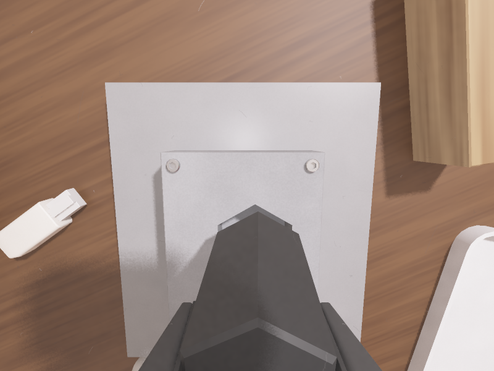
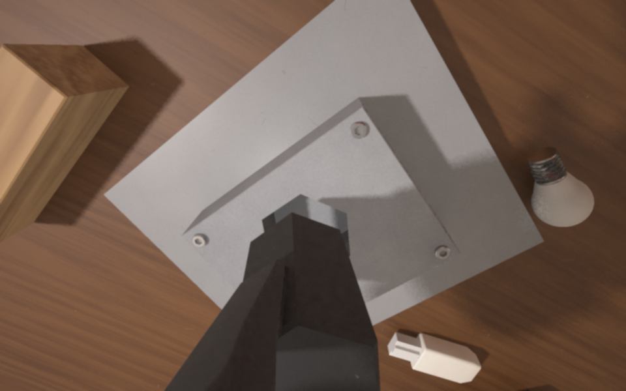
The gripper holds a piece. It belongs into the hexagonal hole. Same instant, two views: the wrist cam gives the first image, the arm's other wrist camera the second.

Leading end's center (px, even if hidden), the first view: (257, 252)
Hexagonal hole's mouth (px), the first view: (254, 245)
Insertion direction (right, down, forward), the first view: [0.00, -0.16, 0.99]
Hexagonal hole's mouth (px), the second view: (306, 238)
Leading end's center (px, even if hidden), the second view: (298, 256)
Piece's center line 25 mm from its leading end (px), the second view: (301, 301)
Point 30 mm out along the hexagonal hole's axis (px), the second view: (299, 287)
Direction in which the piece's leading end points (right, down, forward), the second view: [-0.08, -0.36, 0.93]
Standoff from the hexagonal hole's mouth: 11.8 mm
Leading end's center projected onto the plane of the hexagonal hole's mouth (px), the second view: (301, 239)
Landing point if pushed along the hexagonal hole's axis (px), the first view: (256, 241)
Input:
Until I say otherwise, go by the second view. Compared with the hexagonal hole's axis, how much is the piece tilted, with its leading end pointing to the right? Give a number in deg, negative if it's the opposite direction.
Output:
-7
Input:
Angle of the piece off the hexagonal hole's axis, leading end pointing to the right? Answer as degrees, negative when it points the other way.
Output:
-7
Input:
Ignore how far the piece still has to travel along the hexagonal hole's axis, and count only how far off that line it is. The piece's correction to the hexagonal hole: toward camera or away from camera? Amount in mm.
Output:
Toward camera, 1.1 mm.
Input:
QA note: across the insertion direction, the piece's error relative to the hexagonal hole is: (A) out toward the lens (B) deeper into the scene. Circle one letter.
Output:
B
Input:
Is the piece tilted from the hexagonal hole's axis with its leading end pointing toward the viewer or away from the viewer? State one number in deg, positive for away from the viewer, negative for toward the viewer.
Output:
4
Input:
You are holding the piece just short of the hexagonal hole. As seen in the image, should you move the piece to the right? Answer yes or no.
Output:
Yes
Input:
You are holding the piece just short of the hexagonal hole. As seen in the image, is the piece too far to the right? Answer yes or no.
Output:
No
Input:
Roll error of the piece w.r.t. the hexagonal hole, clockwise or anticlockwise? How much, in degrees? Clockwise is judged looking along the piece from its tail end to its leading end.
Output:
0°
